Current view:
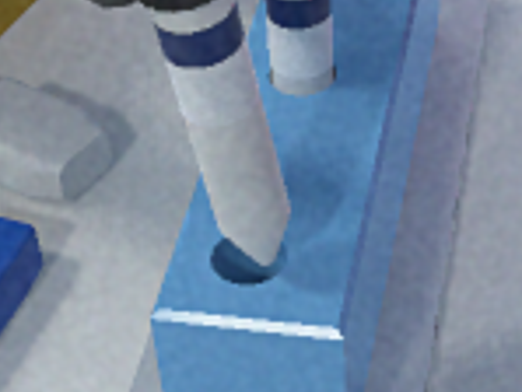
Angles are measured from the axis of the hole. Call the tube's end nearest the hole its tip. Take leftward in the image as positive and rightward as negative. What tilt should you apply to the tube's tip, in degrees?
8°
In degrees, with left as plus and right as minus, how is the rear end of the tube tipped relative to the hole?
+8°
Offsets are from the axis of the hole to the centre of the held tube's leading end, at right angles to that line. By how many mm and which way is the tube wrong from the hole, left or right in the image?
2 mm right
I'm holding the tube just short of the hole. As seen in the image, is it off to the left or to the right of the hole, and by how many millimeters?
To the right, 2 mm
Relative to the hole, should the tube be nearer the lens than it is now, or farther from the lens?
Farther
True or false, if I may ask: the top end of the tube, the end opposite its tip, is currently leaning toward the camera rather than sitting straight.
True
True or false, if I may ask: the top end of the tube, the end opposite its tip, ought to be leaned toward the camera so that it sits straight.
False
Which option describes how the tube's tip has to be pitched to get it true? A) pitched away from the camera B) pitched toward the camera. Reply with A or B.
B
